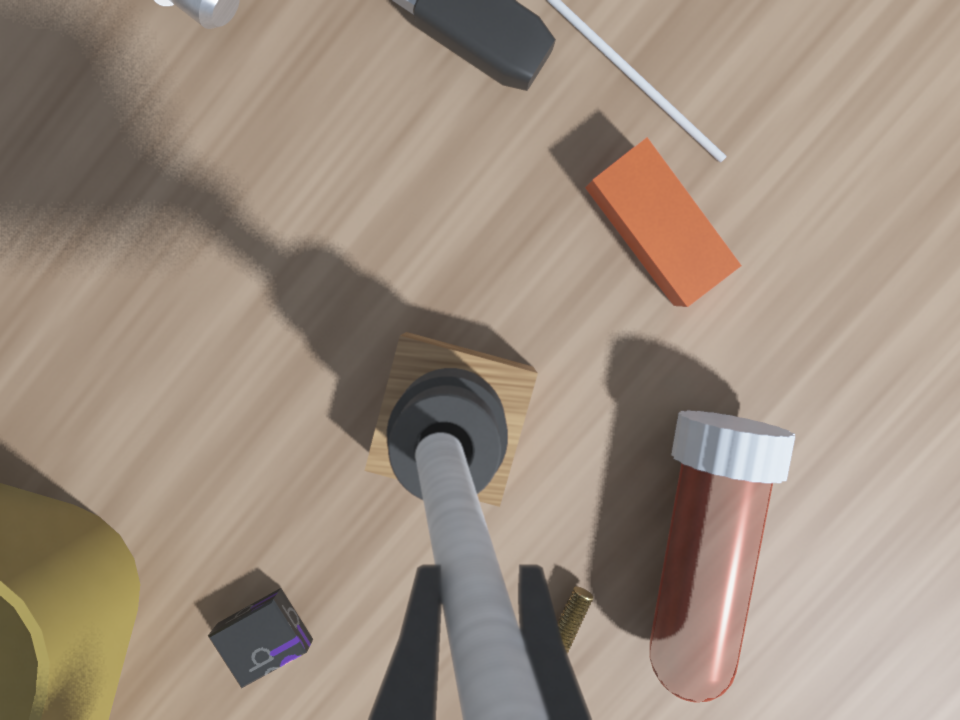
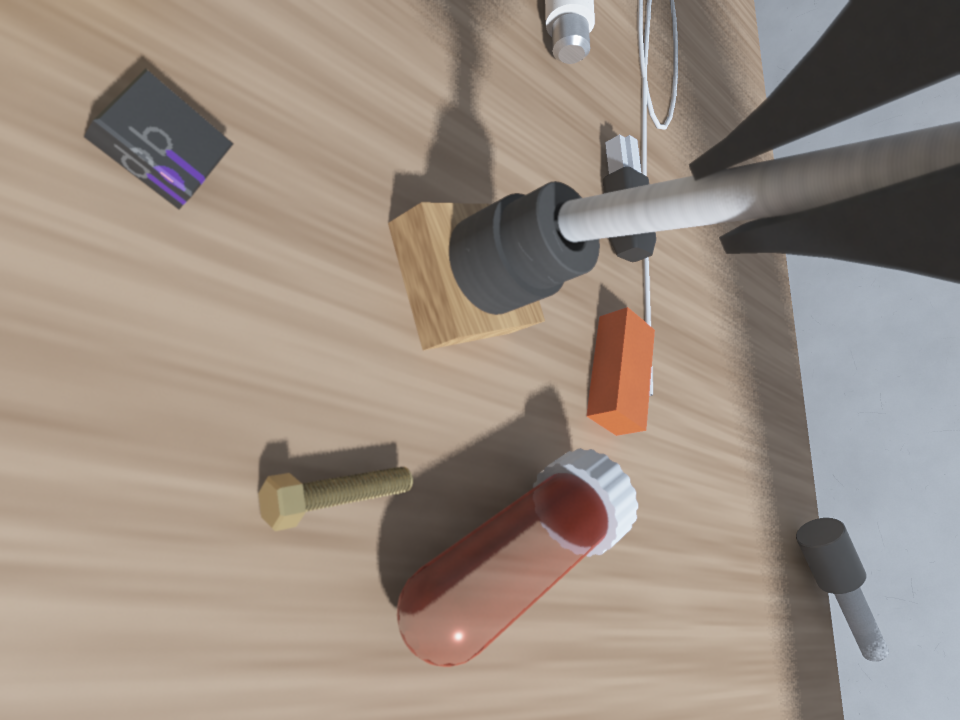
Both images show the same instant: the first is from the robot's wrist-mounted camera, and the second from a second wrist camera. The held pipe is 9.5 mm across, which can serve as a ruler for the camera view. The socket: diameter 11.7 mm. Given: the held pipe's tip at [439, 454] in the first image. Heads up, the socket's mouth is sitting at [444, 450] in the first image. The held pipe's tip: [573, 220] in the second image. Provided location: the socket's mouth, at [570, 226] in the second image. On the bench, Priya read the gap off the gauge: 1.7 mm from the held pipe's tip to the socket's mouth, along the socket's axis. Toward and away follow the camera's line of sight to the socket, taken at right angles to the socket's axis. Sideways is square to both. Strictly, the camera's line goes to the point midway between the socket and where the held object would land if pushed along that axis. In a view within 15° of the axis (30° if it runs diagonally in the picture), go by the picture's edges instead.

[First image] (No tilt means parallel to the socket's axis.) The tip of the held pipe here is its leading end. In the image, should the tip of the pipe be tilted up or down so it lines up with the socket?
down
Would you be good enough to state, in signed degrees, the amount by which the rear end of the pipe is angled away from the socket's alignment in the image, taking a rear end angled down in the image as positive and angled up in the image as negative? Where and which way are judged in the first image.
+15.9°
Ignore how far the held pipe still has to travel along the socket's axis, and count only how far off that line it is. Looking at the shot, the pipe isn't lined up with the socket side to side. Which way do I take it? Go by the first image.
Right
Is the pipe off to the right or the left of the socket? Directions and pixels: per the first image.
It's off to the left.
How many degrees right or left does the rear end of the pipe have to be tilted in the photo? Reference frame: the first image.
10.4° left.
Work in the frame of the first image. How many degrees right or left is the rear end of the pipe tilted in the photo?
10.4° right.
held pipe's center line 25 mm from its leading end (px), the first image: [457, 529]
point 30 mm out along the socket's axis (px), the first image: [434, 495]
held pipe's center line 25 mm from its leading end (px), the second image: [657, 207]
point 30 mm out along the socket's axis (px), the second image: [684, 173]
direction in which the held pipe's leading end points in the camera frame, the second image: [-0.56, -0.06, 0.83]
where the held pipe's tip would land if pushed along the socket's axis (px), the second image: [568, 223]
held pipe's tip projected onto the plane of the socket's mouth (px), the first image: [439, 451]
